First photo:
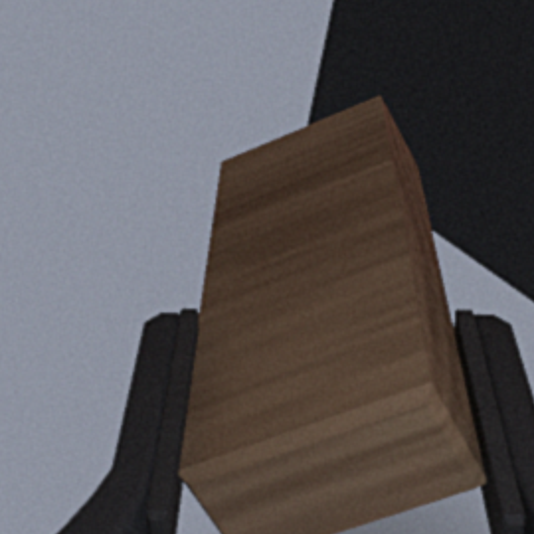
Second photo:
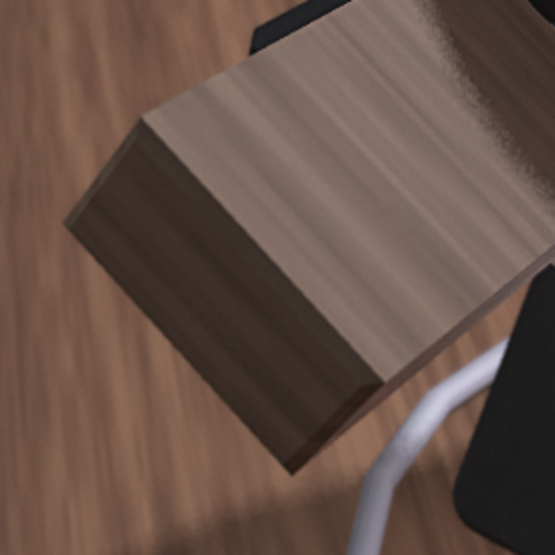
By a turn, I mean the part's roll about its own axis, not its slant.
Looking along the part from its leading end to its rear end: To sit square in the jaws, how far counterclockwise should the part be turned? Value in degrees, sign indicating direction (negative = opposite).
25
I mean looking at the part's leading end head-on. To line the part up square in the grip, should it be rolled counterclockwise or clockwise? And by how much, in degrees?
Counterclockwise, 25 degrees
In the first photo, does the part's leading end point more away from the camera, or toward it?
Away
